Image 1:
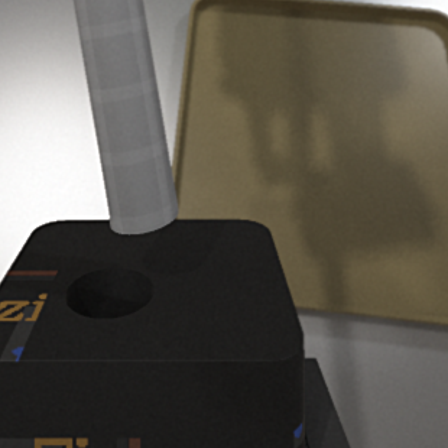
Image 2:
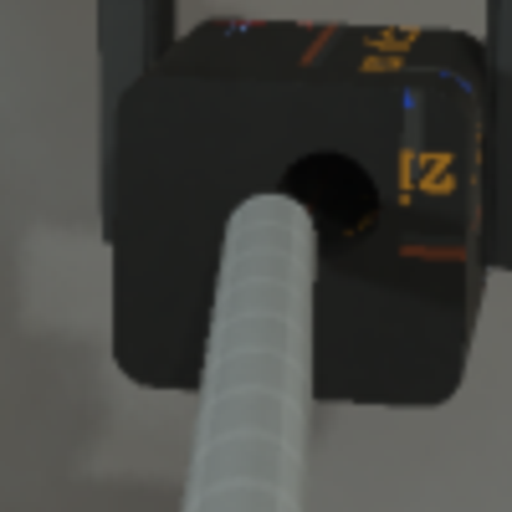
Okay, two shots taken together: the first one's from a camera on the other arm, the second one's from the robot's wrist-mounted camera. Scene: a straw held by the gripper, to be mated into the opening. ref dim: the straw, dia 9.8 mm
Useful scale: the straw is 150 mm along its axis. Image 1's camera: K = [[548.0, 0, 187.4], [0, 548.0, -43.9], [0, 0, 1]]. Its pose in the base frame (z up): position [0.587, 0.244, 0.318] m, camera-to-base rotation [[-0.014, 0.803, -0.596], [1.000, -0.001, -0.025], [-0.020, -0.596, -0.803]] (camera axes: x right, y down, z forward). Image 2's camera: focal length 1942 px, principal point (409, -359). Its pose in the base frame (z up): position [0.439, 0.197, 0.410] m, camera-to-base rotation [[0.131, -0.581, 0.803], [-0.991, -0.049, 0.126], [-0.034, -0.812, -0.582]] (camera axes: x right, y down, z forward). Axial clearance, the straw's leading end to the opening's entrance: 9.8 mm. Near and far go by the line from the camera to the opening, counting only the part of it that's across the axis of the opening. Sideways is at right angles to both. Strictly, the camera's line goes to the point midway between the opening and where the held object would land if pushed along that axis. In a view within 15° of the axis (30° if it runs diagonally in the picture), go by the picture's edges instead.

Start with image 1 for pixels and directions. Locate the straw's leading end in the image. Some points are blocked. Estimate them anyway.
(144, 217)

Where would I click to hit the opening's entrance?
(110, 291)

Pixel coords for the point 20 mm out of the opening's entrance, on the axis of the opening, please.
(110, 146)

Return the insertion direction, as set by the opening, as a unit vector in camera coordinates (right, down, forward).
[0.00, 1.00, -0.04]

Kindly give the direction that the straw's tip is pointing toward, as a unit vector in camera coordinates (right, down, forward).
[0.17, 0.99, -0.03]

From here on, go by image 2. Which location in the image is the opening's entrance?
(327, 204)

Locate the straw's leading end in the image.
(269, 238)

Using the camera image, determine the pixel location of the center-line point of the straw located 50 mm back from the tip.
(252, 430)

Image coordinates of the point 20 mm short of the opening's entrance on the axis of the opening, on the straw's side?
(295, 263)

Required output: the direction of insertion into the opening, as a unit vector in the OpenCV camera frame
[0.13, -0.02, 0.99]

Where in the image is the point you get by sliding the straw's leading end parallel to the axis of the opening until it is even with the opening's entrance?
(286, 210)

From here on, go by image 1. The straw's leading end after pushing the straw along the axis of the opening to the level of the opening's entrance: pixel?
(144, 287)

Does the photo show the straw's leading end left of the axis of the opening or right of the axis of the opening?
right

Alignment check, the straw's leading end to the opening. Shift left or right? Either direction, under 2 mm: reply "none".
left

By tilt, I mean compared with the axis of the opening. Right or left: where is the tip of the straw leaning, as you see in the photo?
right

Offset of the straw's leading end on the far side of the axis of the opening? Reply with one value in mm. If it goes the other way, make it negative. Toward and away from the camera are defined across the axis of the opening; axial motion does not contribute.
0.5

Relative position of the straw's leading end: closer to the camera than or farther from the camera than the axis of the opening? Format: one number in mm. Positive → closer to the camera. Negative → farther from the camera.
-0.5

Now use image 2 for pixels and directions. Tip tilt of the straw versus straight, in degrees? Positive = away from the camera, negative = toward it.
+5°

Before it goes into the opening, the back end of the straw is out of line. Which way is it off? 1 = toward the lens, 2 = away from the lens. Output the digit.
1
